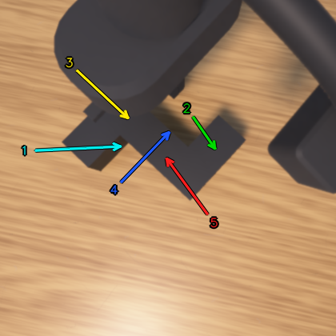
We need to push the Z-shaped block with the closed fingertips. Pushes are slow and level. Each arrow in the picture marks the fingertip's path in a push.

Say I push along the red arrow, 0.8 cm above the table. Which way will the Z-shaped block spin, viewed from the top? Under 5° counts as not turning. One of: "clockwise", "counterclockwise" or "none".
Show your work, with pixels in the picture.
The push goes from (207, 213) to (166, 158).
In the picture, it goes mostly up.
The center of mass is at (156, 144).
The push's line passes through the center of mass.
Pushing up, through the center of mass, slides it with almost no turn.
Answer: none
